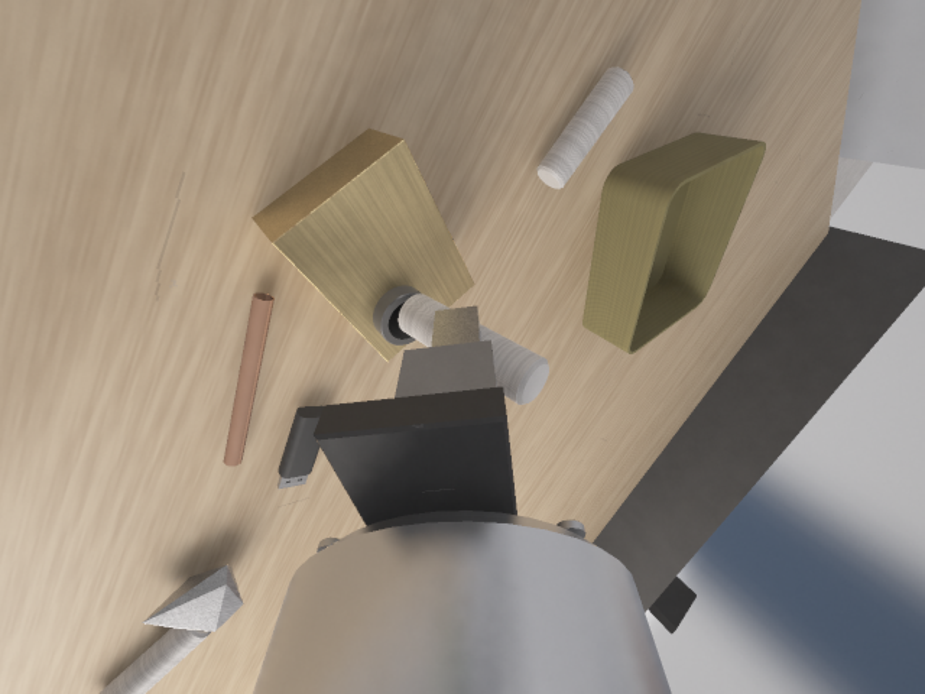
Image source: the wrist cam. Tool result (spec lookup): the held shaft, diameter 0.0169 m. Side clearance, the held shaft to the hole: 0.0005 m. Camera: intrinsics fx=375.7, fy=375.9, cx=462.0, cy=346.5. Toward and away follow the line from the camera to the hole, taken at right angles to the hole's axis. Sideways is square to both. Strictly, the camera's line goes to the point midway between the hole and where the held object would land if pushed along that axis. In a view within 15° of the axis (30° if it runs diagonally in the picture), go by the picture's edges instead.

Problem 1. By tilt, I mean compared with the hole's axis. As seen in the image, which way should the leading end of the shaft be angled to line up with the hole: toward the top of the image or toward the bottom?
top
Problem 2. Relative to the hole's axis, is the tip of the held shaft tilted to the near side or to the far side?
Near side
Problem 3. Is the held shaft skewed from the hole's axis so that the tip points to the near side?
Yes
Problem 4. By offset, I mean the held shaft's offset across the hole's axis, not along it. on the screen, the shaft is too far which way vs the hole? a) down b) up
b
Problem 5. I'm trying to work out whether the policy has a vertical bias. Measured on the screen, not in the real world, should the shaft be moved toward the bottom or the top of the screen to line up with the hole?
Bottom
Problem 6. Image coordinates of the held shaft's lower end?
x=413, y=312
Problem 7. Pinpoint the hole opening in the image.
x=408, y=320
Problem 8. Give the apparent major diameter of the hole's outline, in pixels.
44 px
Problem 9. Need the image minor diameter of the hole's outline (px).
33 px
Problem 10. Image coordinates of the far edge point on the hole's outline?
x=420, y=330
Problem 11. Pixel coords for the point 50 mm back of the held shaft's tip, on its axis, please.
x=511, y=369
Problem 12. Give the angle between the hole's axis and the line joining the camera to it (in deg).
42 degrees
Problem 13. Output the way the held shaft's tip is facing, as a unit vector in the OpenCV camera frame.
[-0.72, -0.43, 0.55]
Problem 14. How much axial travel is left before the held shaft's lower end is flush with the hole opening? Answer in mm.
1.4 mm
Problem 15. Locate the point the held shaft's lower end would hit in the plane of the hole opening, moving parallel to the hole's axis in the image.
x=411, y=311
